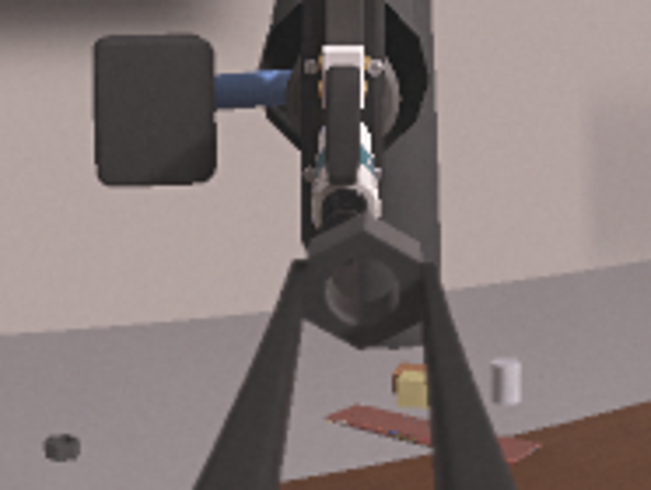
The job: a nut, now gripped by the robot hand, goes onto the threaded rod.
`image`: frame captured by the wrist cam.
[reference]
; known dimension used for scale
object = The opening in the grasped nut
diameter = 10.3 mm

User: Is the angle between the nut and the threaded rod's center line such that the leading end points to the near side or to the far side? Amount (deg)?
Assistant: near side, 3°
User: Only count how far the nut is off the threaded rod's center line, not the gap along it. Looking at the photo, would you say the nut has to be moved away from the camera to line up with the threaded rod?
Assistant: Yes
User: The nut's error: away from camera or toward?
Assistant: Toward the camera.
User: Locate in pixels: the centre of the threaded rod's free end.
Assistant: (345, 236)
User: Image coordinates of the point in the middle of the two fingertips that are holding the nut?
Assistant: (363, 274)
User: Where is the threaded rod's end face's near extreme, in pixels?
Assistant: (344, 210)
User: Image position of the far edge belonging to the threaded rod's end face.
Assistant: (346, 260)
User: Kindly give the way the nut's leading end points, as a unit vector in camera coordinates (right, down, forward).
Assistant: [0.03, -0.21, 0.98]
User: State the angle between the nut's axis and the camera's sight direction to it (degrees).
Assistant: 22°
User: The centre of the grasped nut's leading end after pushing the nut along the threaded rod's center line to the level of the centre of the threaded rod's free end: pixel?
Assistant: (360, 213)
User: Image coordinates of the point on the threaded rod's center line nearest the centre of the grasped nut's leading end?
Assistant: (346, 296)
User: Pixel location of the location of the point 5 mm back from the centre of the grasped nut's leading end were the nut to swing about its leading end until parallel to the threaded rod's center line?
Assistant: (364, 281)
